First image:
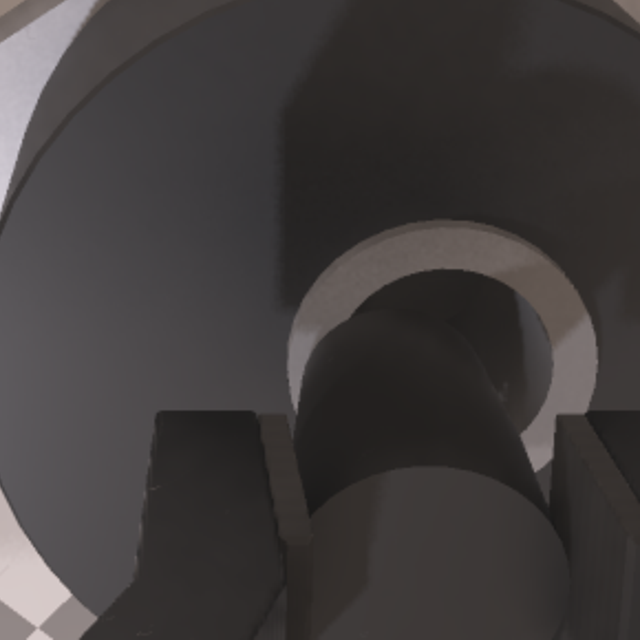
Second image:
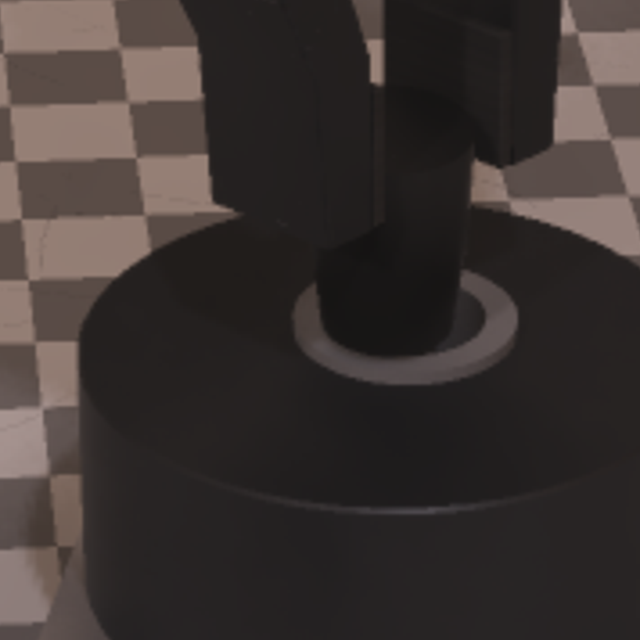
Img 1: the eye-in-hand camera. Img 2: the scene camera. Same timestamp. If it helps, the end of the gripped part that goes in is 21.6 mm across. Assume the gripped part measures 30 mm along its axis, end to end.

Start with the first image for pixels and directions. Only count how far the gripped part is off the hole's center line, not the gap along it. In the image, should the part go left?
No
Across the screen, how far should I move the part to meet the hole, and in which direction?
5 mm to the right
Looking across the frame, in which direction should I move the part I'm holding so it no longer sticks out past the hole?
To the right.
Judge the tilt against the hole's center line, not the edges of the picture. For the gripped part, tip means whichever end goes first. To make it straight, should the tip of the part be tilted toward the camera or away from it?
The tip should be tilted 1.9° away from the camera.
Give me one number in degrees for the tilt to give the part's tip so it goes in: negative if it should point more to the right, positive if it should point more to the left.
+2.9°
